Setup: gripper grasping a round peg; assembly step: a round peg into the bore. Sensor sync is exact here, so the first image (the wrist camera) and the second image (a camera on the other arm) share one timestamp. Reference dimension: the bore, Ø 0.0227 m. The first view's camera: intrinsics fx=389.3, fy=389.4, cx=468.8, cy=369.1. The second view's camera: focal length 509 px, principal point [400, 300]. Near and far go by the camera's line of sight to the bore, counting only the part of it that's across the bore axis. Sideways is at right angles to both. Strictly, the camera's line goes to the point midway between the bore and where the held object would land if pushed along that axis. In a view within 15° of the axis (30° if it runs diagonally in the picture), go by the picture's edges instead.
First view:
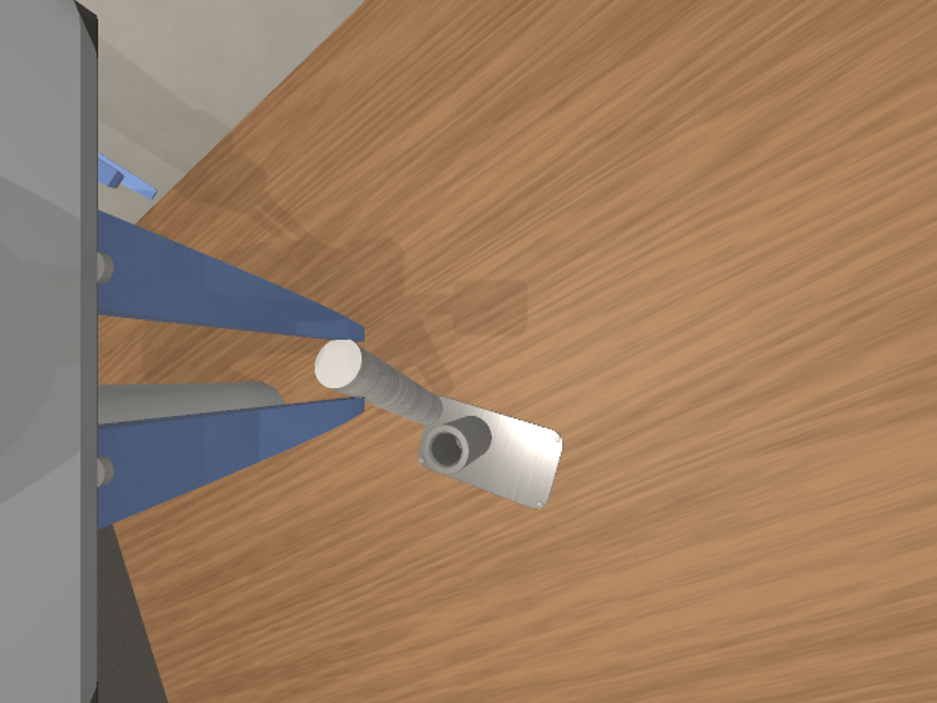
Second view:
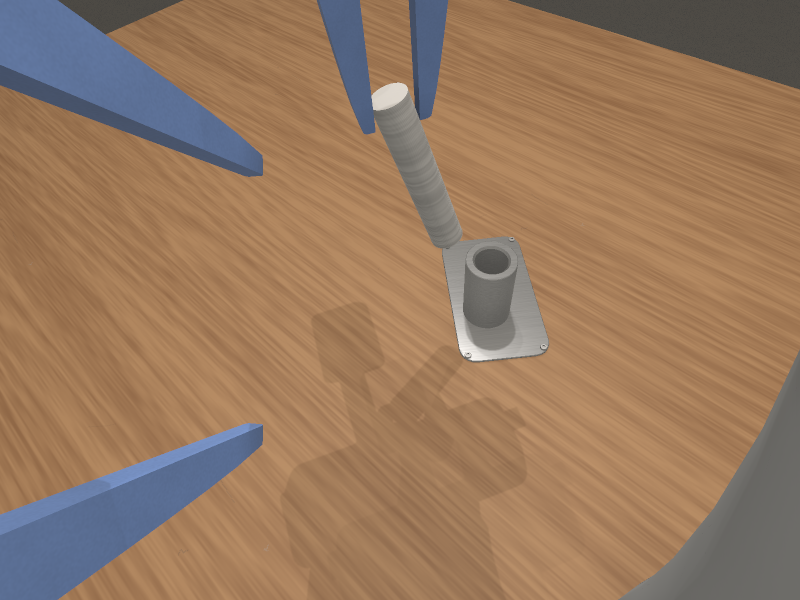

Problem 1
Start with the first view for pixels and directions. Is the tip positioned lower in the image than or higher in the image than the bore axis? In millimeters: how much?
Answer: higher, 28.9 mm
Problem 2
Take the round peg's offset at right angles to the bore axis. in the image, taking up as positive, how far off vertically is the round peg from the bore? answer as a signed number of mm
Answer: +28.9 mm
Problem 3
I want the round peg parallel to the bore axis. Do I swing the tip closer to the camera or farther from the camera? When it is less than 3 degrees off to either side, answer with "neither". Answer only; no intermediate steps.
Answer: closer
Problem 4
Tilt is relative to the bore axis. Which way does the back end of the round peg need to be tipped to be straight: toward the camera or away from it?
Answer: The back end needs to be tipped away from the camera.
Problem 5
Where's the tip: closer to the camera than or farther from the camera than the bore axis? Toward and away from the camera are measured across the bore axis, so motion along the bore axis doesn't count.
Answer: closer
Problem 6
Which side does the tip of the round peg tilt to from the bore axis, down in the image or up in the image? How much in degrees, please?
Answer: down, 13 degrees
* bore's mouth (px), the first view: [445, 449]
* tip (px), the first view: [427, 408]
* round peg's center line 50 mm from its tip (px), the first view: [393, 391]
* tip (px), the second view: [446, 235]
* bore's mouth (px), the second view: [491, 259]
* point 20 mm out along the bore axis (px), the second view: [494, 239]
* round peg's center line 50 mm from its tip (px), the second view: [421, 175]
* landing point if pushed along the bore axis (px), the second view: [446, 271]
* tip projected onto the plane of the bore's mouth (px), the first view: [448, 404]
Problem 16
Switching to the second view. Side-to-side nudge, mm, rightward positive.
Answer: 29.5 mm
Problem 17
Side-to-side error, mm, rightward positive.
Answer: -29.5 mm
